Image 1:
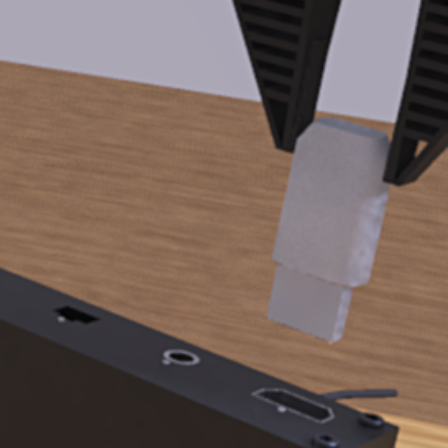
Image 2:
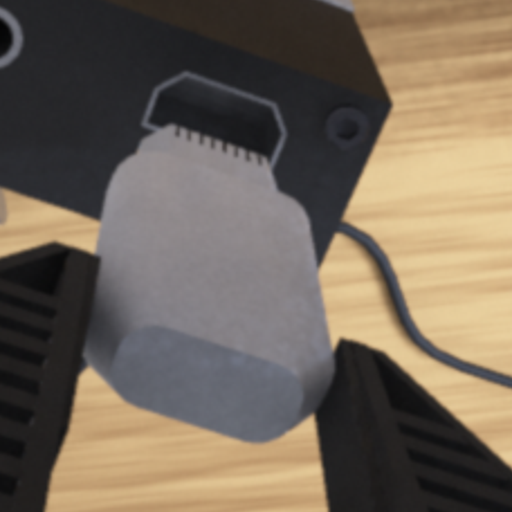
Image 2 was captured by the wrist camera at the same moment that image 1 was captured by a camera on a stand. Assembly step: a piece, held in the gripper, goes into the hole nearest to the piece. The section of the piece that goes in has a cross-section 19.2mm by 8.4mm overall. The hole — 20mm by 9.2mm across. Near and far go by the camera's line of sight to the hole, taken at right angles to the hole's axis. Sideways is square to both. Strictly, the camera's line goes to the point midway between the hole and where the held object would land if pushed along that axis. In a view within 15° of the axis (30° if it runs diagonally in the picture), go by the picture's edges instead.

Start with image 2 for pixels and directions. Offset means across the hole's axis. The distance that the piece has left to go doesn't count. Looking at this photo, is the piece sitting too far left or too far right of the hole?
It's sitting too far left.

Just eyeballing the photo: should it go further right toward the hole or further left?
It should go further right.
